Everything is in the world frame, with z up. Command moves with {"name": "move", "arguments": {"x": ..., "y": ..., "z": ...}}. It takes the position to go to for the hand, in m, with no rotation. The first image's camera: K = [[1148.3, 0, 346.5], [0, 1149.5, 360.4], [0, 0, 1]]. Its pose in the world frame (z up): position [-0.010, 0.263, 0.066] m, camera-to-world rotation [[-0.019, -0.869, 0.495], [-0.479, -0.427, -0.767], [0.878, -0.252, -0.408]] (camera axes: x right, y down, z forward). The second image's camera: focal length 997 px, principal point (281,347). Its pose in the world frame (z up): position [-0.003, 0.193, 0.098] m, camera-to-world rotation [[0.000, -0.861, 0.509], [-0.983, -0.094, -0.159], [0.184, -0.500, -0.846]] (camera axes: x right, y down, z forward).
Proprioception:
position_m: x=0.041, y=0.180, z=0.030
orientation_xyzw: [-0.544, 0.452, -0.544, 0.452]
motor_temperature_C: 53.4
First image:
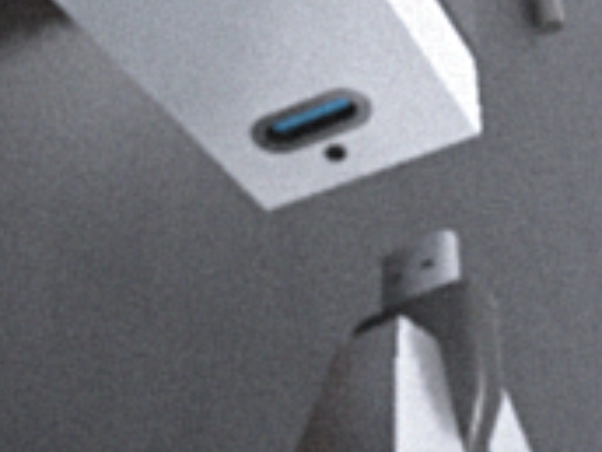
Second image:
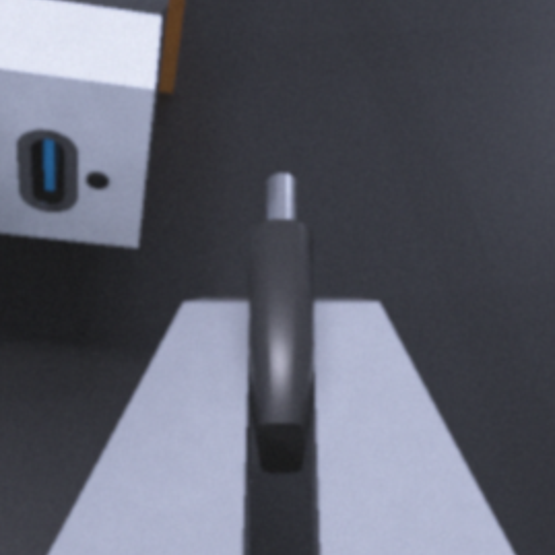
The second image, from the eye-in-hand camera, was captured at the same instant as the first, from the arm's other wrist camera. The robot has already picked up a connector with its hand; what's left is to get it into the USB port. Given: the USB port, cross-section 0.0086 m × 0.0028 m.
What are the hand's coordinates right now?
x=0.041, y=0.180, z=0.030
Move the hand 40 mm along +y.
{"name": "move", "arguments": {"x": 0.041, "y": 0.220, "z": 0.030}}
